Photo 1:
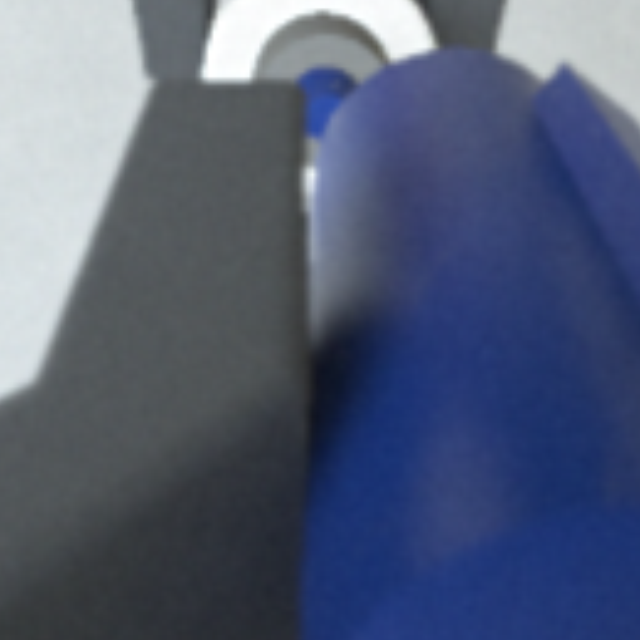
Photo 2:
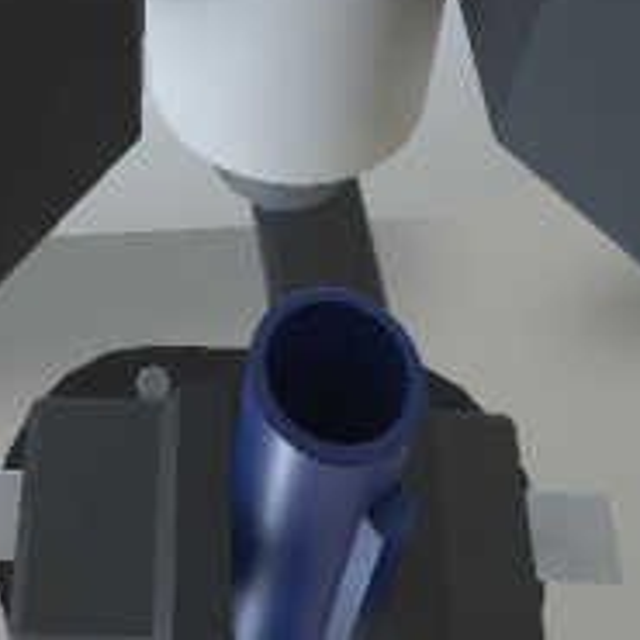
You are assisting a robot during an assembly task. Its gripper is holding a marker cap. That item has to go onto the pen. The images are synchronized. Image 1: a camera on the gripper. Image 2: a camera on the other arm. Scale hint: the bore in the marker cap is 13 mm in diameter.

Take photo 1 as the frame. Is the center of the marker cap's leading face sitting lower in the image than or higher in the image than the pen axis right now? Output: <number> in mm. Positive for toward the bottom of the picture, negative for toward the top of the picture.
-1
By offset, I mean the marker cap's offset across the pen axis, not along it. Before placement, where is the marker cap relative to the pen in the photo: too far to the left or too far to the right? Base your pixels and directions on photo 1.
It's too far to the right.
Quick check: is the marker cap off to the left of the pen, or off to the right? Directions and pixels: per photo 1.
It's off to the right.
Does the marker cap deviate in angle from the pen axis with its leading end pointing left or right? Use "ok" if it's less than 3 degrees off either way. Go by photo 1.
ok
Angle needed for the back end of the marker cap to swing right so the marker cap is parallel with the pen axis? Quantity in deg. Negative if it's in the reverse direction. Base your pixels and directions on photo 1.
2
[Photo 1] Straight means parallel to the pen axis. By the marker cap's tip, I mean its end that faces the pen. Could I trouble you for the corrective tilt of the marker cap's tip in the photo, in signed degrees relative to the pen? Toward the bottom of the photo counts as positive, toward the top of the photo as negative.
+2°
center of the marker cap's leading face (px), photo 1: (450, 182)
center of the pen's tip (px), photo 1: (328, 119)
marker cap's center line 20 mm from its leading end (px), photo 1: (484, 308)
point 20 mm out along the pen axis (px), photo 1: (339, 192)
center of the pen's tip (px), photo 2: (277, 193)
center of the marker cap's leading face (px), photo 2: (336, 369)
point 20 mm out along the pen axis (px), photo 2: (266, 332)
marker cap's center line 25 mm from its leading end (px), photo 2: (308, 488)
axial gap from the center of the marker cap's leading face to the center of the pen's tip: 23 mm
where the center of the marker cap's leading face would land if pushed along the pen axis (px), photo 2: (361, 210)
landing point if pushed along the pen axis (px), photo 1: (415, 99)
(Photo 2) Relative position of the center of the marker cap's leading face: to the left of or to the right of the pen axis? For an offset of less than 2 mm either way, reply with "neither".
right
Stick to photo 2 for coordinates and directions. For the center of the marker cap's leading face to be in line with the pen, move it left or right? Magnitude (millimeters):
7 mm left
